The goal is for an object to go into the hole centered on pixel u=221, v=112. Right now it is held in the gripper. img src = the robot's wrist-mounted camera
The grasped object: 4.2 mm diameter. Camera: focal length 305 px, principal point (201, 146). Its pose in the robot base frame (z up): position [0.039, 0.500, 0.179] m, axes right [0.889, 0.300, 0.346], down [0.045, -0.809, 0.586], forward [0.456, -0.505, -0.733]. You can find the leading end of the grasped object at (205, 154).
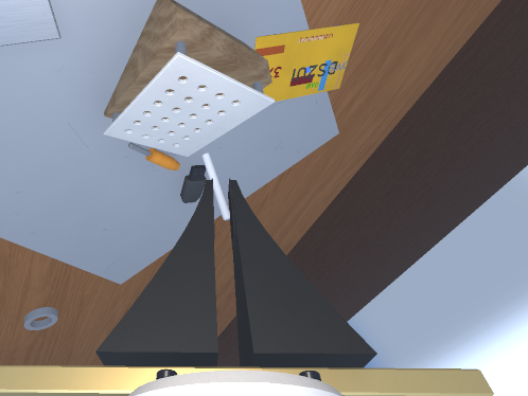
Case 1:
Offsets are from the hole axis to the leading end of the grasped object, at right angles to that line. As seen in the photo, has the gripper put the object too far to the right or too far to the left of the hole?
It has put it too far to the left.

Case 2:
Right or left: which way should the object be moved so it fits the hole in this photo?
right

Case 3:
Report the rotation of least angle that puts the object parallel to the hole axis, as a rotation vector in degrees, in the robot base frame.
[7, -11, -5]

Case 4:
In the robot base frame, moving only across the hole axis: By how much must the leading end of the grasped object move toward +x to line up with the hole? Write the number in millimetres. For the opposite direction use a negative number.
11.6

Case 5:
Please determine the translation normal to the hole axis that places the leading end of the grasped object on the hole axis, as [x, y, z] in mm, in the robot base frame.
[11.6, 0.4, 1.8]

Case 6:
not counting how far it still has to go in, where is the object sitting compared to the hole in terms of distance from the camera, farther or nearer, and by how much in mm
nearer, 4.8 mm

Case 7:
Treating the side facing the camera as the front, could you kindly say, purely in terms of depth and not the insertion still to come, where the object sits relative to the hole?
In front of it

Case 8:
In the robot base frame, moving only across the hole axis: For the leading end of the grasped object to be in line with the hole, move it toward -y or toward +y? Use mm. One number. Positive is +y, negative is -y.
0.4
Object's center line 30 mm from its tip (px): (224, 208)
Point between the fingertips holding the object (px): (220, 186)
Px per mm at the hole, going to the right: 1.8
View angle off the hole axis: 57°
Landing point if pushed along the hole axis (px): (202, 110)
